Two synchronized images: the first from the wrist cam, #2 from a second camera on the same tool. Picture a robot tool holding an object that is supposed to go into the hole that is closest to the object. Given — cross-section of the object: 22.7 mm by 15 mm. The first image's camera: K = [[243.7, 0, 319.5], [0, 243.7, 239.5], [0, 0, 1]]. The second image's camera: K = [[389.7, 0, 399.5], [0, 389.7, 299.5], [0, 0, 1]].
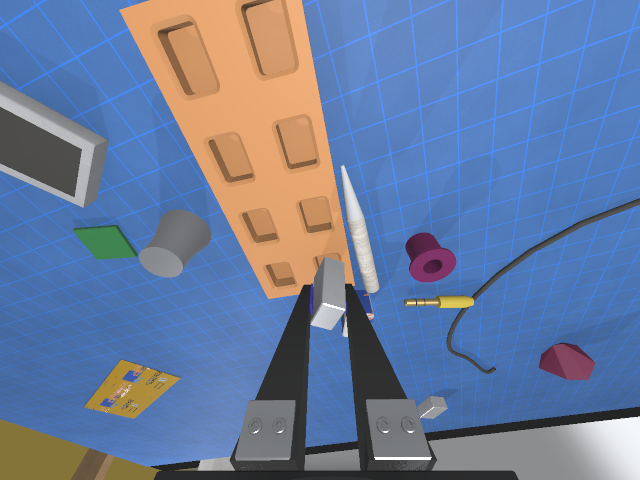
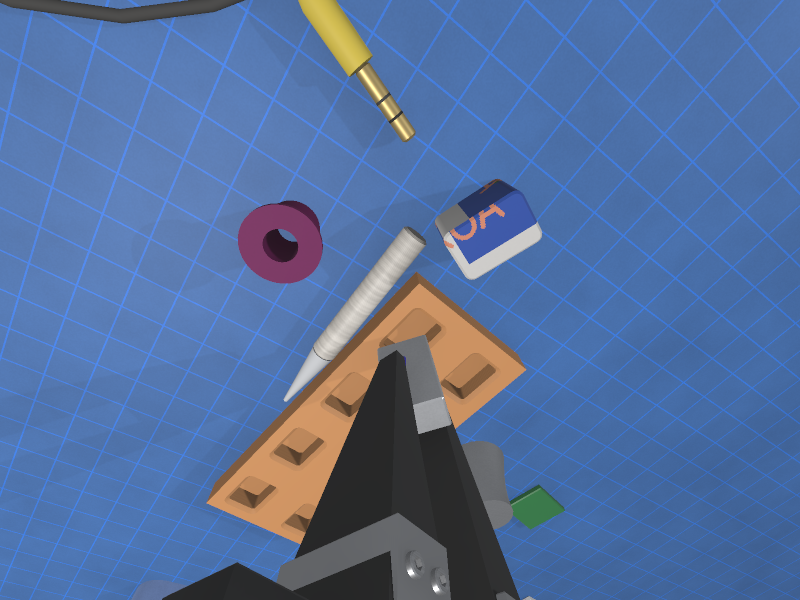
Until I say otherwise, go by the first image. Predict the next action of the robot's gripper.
Tilt the object's tail end 4 degrees to the right, pivoting on its tip. Roll it 32 degrees anticlockwise, as seen from its tail end. Move the object 5.4 mm further from the camera. Then push it straight in.
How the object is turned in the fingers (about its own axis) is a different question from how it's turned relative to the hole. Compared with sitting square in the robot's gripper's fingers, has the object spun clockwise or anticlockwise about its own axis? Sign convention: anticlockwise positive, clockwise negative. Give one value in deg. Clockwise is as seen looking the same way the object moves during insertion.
-22
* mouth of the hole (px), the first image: (329, 268)
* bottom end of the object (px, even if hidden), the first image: (328, 269)
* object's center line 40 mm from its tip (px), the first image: (327, 316)
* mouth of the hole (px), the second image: (412, 338)
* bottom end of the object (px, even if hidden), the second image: (405, 353)
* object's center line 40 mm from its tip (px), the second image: (418, 418)
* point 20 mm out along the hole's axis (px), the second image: (416, 363)
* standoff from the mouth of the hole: 6.7 mm
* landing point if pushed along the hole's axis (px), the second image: (404, 345)
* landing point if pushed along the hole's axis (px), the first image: (328, 263)
